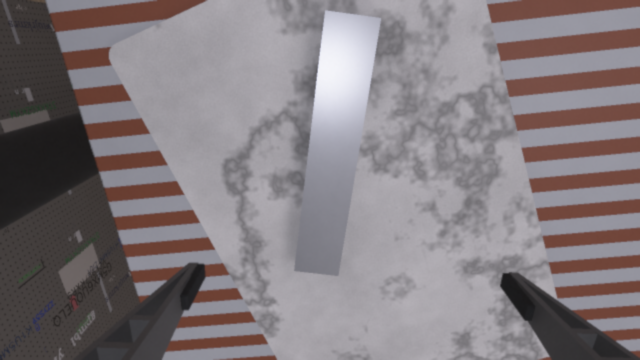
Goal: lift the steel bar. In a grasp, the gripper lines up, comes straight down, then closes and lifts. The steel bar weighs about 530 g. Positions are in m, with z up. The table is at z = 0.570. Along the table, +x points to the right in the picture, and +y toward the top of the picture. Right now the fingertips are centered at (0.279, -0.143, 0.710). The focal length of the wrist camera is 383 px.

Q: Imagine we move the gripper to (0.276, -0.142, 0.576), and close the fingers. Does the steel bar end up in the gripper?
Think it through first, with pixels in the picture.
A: Open fingertips: (264, 146) and (402, 150)
Their height above the table: 0.006 m
Way in: clear.
The fingers overlap it by 0.008 m from their tips.
Width at the pads: 0.029 m
Once gripped, the pads press on it about 5° from head-on.
Weight: about 530 g
Center of mass: (332, 155), 0.004 m horizontally from the middle of where it's gripped
The pads can hold that.
Answer: Yes.

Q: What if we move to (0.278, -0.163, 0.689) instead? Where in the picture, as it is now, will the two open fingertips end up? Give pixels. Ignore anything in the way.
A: (225, 287) and (463, 294)

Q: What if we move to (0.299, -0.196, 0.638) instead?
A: (297, 282) and (463, 287)

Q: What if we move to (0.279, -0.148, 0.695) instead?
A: (220, 257) and (478, 265)

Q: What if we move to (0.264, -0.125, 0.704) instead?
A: (154, 205) and (449, 214)

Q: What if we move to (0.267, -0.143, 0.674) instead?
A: (202, 216) and (426, 222)
